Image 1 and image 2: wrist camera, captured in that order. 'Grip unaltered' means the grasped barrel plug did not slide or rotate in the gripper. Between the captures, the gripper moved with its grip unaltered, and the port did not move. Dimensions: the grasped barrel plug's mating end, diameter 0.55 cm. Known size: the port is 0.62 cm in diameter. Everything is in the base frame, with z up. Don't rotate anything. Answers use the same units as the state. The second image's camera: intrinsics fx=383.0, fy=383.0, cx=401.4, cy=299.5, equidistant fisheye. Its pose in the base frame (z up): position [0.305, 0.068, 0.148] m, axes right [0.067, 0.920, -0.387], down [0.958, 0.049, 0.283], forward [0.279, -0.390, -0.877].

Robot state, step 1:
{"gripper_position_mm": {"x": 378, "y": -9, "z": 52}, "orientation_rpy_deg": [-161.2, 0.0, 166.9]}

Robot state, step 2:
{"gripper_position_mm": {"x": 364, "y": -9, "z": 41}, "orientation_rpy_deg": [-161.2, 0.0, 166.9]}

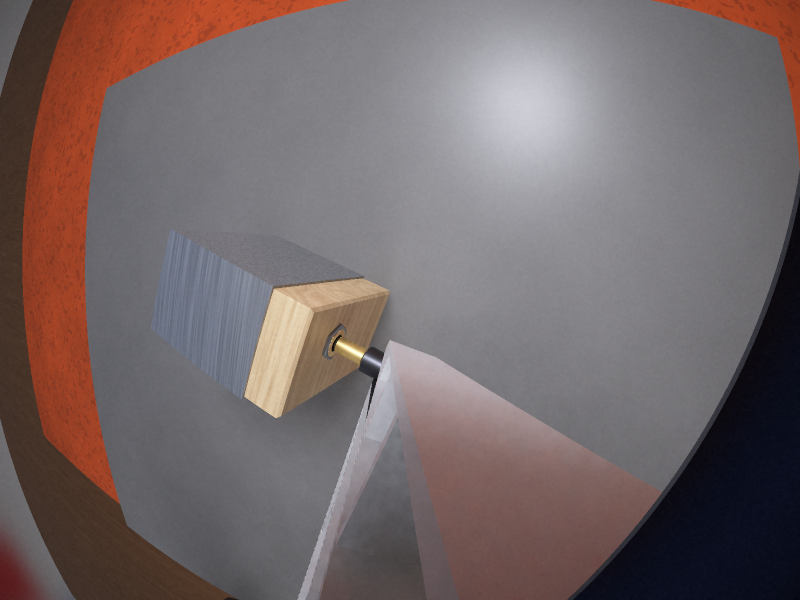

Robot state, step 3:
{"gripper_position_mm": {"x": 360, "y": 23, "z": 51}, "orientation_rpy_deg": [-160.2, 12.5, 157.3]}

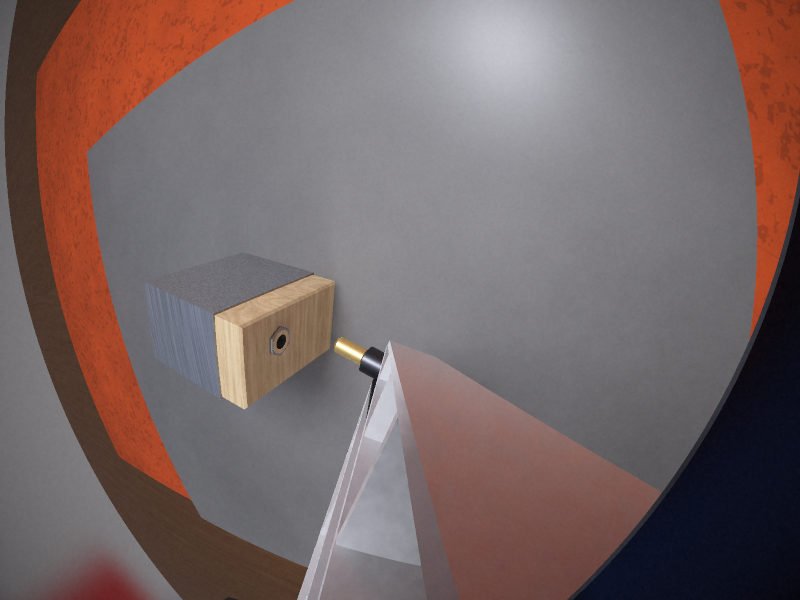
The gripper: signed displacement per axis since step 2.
{"x": -4, "y": 32, "z": 10}
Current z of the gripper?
51 mm
